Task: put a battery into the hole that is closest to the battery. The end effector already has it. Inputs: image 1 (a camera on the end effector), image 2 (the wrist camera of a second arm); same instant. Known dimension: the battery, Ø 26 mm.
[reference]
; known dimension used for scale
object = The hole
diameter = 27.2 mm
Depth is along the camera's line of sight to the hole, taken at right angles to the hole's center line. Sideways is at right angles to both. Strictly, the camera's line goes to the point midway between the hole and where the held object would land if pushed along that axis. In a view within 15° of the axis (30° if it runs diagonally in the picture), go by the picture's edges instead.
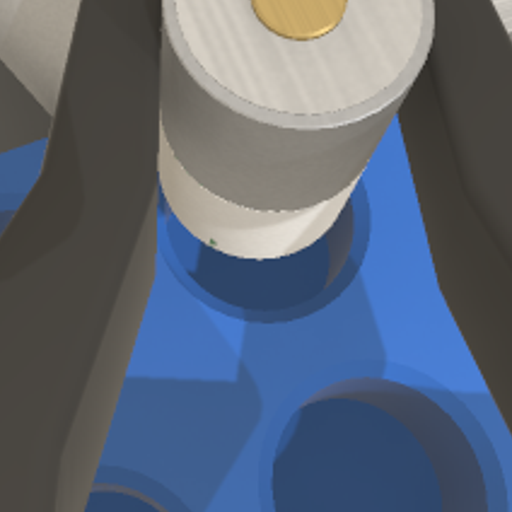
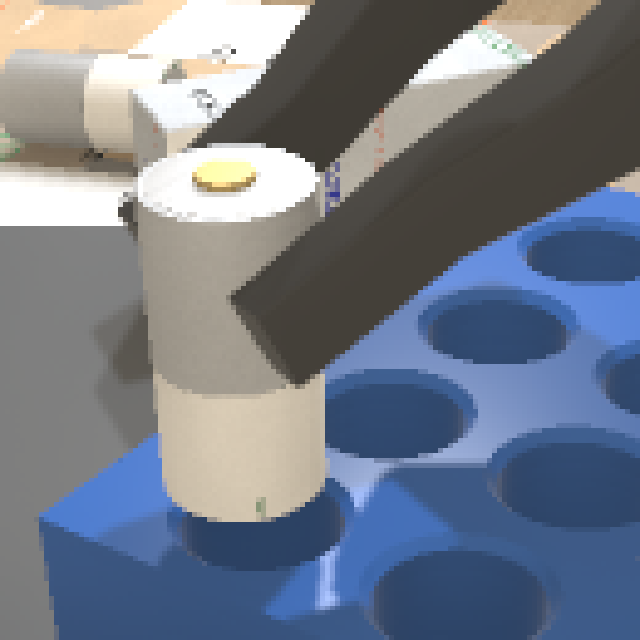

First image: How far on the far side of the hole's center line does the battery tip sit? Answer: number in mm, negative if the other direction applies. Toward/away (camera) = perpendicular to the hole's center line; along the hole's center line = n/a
2.8
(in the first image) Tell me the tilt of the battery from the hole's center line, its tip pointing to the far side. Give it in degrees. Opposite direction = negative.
0
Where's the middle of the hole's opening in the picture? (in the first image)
(260, 209)
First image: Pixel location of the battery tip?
(253, 163)
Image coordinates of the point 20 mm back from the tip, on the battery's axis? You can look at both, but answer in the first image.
(267, 111)
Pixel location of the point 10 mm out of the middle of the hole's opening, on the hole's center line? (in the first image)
(267, 189)
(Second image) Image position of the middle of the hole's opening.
(261, 514)
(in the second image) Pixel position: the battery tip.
(245, 476)
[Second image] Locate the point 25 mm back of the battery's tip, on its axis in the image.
(235, 337)
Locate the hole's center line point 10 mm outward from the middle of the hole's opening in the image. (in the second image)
(258, 463)
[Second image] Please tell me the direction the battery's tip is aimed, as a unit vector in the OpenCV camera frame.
[0.05, 0.78, 0.62]
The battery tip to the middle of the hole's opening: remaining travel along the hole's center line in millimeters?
9.8 mm
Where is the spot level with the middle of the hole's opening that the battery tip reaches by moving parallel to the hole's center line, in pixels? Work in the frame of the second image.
(248, 526)
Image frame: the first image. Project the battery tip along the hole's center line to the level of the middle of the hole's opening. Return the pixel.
(247, 184)
